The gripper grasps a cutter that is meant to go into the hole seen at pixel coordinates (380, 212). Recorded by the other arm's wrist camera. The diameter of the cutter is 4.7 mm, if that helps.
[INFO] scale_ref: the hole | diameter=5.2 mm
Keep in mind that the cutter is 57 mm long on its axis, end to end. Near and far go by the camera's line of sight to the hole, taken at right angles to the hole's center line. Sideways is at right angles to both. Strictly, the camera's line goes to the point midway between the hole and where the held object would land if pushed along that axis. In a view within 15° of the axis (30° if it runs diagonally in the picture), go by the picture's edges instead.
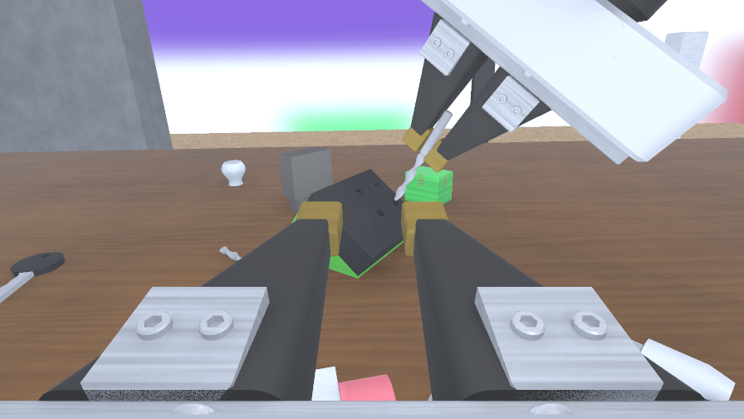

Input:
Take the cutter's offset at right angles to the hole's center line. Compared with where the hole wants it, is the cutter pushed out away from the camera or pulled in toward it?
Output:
Pushed out
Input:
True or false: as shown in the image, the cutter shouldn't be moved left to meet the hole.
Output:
False
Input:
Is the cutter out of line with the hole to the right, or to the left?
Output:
right
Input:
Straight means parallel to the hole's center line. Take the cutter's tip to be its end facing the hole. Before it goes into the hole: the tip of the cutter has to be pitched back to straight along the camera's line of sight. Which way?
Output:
Away from the lens
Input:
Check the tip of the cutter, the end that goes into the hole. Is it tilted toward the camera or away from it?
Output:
Toward the camera
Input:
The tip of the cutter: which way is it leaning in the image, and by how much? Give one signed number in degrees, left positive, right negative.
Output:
-6°
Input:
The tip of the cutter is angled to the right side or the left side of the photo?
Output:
It is angled to the right side.
